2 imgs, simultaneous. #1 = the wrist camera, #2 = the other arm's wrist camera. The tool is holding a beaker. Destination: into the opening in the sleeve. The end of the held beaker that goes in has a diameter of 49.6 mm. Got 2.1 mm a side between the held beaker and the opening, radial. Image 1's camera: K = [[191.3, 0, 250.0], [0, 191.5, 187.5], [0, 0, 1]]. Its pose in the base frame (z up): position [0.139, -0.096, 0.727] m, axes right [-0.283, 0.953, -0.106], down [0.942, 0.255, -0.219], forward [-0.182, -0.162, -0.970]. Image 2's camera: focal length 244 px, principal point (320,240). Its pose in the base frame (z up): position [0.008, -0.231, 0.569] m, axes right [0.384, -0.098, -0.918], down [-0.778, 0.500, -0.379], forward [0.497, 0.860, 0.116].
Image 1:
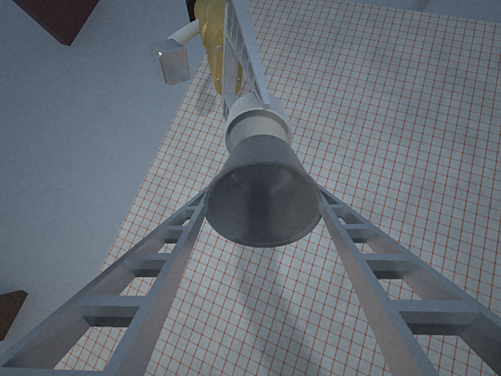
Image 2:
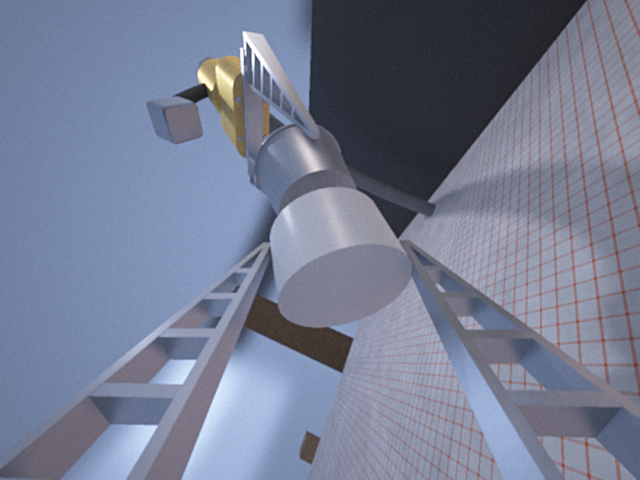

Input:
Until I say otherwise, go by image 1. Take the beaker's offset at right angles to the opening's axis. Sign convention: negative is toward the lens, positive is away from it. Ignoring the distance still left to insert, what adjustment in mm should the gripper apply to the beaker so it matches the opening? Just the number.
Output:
-3.4
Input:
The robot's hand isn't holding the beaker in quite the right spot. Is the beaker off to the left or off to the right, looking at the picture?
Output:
It's off to the right.
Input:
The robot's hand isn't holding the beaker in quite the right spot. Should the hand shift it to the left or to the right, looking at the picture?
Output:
It should shift it to the left.
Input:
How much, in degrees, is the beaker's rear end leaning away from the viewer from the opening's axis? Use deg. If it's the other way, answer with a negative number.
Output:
-5.6
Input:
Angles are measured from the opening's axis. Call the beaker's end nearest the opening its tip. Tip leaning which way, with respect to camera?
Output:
Away from the camera.
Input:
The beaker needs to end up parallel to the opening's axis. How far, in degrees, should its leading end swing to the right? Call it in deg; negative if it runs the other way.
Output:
-0.8
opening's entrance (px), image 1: (257,142)
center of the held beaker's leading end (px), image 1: (262,166)
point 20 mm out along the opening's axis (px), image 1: (257,156)
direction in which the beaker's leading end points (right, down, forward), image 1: [0.05, -0.62, 0.78]
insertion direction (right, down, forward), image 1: [0.03, -0.69, 0.72]
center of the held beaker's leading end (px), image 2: (319,206)
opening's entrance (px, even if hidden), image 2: (326,235)
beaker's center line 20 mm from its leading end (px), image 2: (310,188)
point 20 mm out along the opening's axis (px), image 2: (317,211)
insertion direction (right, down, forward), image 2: [0.22, 0.69, -0.69]
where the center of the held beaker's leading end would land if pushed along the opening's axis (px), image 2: (331,239)
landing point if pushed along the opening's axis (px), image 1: (261,145)
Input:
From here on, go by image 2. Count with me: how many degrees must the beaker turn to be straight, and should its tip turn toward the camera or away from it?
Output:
3.1 degrees, toward the camera.
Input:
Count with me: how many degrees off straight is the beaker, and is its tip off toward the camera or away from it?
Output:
3.1 degrees, away from the camera.
